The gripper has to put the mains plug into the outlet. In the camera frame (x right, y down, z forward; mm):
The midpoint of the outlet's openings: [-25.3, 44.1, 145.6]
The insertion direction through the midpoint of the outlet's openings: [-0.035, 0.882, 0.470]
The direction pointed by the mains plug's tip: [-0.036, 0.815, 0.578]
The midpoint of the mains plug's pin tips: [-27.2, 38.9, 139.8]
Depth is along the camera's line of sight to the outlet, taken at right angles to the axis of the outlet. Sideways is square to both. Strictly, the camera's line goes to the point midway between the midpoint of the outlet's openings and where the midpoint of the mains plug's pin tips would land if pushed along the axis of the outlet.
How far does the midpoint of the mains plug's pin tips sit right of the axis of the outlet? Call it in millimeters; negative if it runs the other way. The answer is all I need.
-2.7
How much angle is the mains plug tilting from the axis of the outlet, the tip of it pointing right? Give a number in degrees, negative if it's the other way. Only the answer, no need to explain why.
1
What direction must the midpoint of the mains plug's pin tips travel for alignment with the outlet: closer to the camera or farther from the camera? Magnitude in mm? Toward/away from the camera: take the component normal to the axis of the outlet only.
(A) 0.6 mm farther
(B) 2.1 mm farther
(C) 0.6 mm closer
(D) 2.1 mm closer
B
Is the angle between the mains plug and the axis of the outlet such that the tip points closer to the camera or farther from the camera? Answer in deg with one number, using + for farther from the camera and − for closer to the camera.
7
